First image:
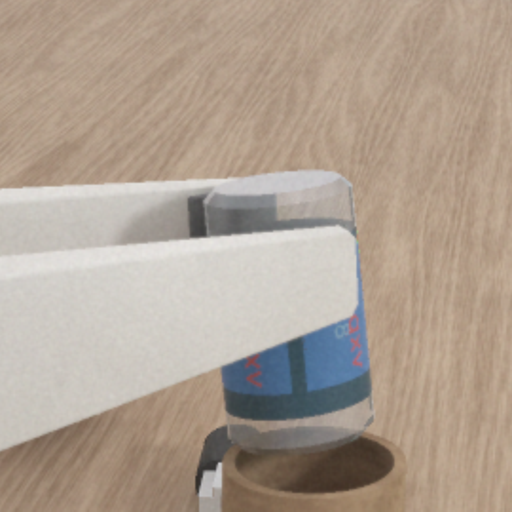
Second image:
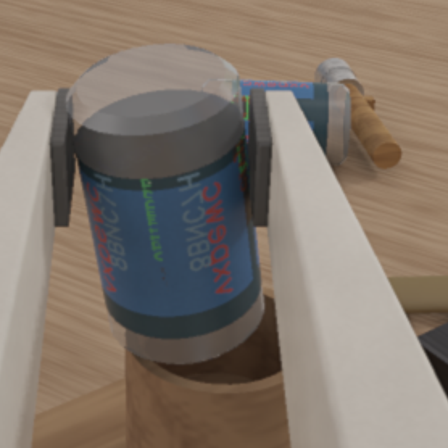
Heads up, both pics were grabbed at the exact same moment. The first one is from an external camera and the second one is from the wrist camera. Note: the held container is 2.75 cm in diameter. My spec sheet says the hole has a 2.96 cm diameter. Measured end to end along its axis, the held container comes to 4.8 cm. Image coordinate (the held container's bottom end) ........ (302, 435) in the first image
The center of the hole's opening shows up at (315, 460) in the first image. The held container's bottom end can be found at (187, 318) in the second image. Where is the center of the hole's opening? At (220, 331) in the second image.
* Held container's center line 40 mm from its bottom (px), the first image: (281, 226)
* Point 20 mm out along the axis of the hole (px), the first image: (318, 358)
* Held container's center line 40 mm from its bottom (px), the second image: (157, 124)
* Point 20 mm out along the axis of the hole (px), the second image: (224, 235)
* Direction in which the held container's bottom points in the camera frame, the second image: [0.13, 0.85, 0.52]
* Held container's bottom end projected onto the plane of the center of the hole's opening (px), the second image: (187, 331)
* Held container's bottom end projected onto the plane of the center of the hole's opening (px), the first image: (302, 449)
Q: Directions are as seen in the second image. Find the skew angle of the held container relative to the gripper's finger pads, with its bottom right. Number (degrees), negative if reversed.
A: 7
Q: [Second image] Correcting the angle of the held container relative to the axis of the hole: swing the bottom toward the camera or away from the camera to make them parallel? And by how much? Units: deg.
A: Toward, 5 degrees
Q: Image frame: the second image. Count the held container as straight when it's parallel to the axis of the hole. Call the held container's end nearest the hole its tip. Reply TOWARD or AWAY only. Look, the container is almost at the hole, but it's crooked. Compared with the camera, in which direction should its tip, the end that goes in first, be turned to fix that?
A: TOWARD
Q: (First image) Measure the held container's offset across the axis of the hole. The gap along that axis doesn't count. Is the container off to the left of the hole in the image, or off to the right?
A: It's off to the left.
